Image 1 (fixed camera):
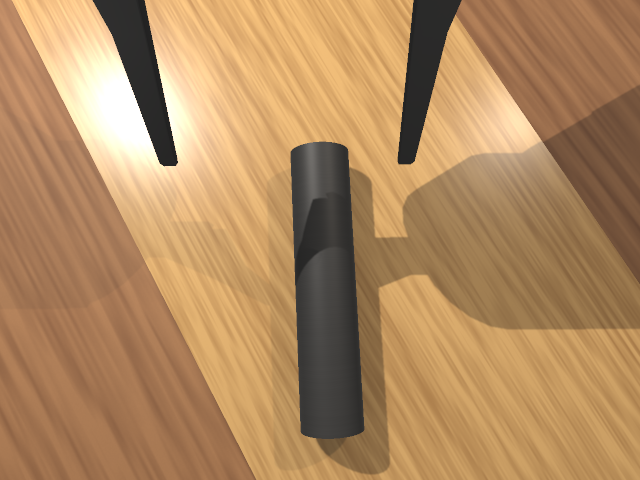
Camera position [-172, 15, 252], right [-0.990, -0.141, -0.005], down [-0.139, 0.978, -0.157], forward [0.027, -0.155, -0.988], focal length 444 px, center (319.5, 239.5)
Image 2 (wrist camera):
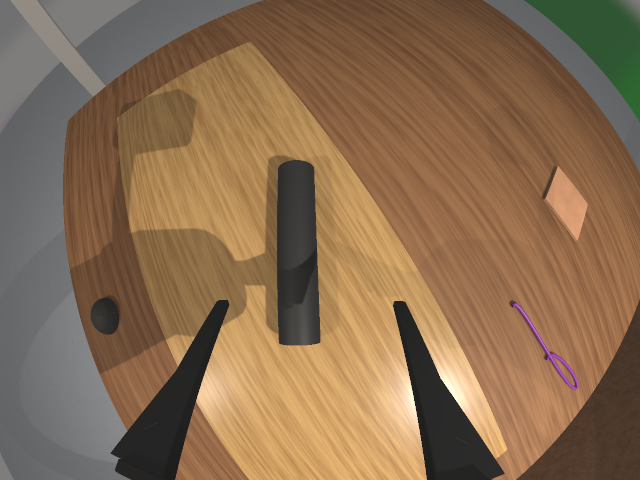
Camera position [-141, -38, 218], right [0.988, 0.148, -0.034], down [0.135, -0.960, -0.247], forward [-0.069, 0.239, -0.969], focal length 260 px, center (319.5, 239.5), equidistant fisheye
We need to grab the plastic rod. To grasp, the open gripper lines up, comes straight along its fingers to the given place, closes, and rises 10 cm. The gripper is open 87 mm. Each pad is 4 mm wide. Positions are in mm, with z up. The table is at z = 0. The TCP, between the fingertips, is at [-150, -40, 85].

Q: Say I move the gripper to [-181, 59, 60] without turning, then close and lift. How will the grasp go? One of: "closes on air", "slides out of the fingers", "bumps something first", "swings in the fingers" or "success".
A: closes on air

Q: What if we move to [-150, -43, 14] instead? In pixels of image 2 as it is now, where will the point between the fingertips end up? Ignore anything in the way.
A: [315, 308]

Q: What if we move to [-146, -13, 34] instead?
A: [326, 269]

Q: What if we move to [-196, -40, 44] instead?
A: [248, 294]

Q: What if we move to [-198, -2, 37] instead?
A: [259, 243]

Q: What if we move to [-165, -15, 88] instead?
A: [288, 252]

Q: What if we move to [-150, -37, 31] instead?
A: [315, 300]

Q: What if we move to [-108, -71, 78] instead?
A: [379, 370]

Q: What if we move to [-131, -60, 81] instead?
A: [340, 347]
